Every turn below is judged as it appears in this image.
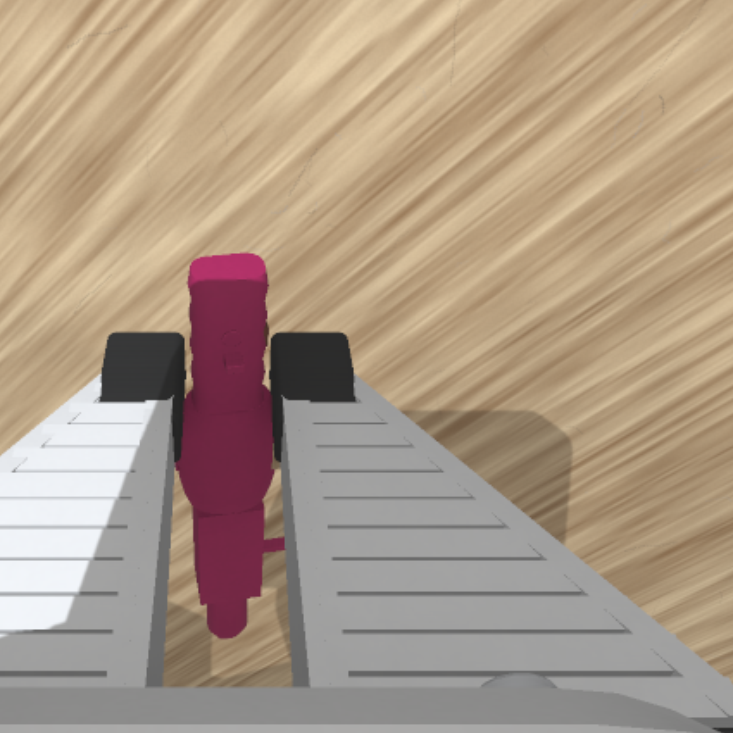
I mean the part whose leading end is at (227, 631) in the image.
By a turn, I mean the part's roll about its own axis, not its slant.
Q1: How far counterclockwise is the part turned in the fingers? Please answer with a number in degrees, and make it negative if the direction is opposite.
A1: +10
